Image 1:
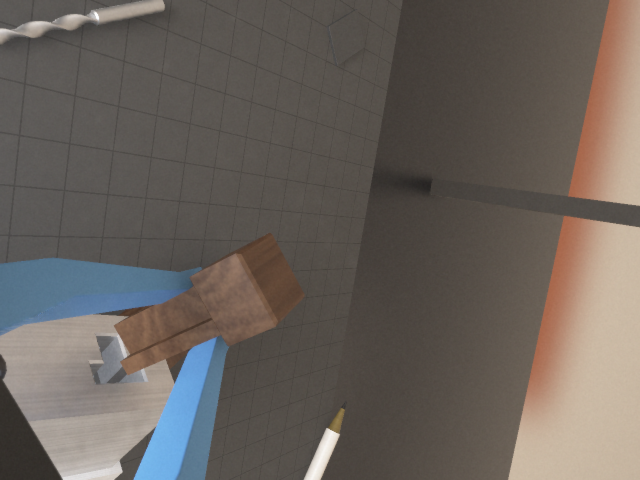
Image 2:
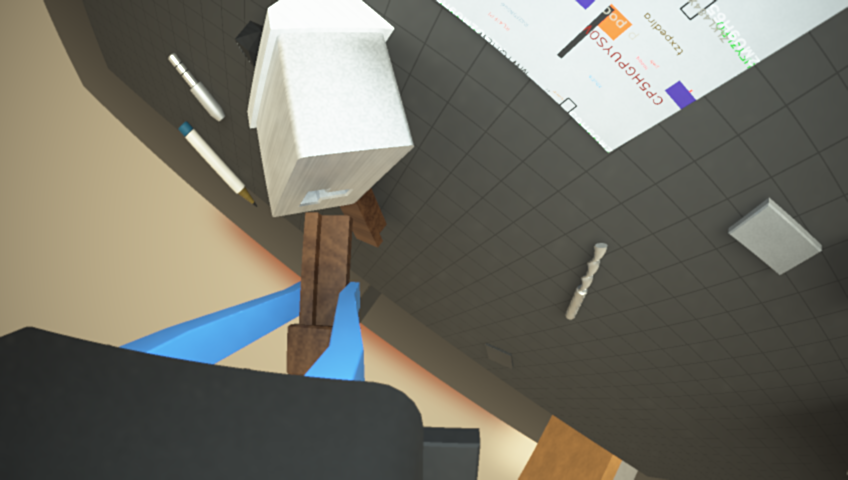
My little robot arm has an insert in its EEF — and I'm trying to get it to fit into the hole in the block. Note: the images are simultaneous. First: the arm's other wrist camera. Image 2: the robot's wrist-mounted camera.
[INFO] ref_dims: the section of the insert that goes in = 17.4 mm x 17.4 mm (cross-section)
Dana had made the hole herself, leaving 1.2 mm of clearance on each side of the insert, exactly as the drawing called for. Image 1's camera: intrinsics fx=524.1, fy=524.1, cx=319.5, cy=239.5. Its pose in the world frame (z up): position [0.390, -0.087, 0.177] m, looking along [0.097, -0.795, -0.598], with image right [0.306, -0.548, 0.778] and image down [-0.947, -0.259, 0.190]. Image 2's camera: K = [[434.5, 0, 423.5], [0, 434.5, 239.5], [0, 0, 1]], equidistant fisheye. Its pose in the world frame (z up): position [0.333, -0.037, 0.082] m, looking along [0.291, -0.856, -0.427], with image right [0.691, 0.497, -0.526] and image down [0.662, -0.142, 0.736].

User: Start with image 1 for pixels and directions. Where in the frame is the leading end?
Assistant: [131, 342]

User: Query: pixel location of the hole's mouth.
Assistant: [115, 357]

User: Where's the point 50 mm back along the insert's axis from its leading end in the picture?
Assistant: [237, 293]

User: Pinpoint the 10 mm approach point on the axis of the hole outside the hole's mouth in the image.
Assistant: [130, 341]

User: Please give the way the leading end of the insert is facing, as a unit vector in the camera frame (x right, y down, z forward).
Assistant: [-0.82, 0.40, 0.40]

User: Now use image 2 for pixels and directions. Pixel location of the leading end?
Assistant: [331, 217]

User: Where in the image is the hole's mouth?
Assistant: [327, 195]

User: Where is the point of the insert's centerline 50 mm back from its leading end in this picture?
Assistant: [325, 336]

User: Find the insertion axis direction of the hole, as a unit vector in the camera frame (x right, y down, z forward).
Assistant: [-0.25, -0.96, 0.09]

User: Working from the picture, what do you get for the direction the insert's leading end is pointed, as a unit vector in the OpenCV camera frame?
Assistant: [0.03, -0.99, 0.15]

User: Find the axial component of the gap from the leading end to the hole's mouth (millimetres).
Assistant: 9.1 mm

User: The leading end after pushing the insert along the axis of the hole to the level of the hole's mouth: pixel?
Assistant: [326, 196]

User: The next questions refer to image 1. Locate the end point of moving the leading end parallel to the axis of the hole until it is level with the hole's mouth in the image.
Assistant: [117, 357]

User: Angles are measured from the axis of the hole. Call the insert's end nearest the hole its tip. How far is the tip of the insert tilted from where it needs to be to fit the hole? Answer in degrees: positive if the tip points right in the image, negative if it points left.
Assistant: -15°

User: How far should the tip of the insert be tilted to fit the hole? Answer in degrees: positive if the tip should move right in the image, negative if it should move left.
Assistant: +15°

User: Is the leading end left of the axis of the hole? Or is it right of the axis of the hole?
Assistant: Right

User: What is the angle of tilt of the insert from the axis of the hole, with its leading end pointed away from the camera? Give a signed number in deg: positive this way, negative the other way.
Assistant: 7

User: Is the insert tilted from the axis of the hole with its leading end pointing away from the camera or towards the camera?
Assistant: Away

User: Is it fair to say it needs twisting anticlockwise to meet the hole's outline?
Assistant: No

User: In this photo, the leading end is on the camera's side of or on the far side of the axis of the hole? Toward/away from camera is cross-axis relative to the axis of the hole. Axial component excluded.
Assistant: Far side

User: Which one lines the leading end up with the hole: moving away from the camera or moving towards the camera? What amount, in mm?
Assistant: Towards, 0.9 mm

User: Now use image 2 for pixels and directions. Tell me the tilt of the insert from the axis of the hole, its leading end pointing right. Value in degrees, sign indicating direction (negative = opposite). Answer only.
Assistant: 17

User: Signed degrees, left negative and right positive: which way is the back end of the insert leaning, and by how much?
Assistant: -17°

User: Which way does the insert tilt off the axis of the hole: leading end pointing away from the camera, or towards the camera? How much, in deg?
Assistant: 0°
